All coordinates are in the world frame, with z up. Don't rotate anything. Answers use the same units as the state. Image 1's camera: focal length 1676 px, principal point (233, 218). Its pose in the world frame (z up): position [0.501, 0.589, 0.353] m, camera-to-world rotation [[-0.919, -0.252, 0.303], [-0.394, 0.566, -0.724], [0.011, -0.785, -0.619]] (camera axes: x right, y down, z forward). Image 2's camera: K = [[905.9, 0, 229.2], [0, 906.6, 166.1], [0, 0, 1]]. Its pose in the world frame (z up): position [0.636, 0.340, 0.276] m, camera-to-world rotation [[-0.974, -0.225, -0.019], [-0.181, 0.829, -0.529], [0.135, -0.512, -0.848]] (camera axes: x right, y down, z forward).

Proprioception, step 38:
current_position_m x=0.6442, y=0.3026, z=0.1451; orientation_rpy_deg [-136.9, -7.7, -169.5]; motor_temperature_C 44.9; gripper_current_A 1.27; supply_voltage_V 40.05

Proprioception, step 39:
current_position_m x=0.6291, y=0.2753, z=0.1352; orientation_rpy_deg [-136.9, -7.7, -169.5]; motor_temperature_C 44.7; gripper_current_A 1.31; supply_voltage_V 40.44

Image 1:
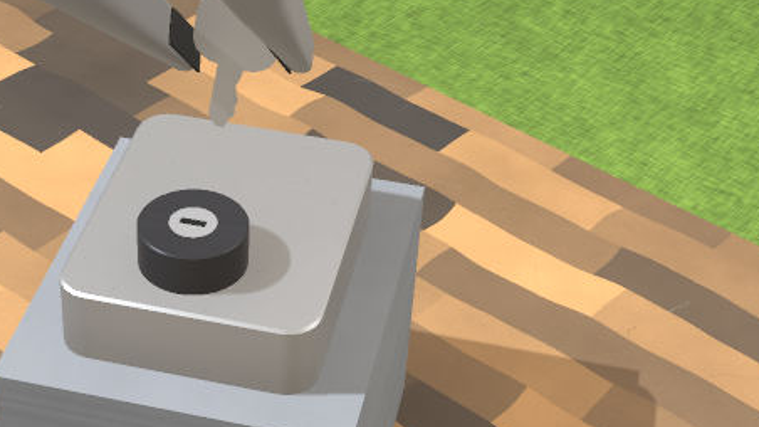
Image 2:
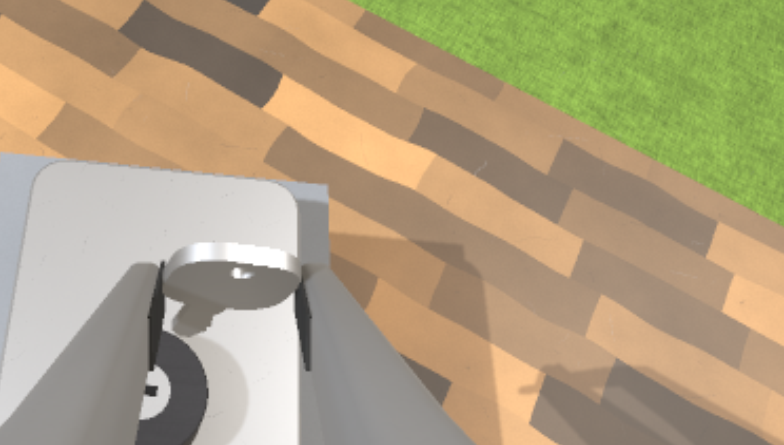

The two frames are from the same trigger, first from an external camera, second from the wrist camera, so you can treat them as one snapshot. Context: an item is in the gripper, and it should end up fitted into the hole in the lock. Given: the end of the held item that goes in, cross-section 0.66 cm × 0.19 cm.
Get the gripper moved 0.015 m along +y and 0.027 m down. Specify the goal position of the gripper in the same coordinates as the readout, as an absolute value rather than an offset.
x=0.6291, y=0.2903, z=0.1082
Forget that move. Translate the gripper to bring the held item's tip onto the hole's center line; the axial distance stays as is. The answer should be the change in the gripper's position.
x=0.0060, y=0.0032, z=0.0000
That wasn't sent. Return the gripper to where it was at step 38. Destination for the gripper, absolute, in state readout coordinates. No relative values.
x=0.6442, y=0.3026, z=0.1451
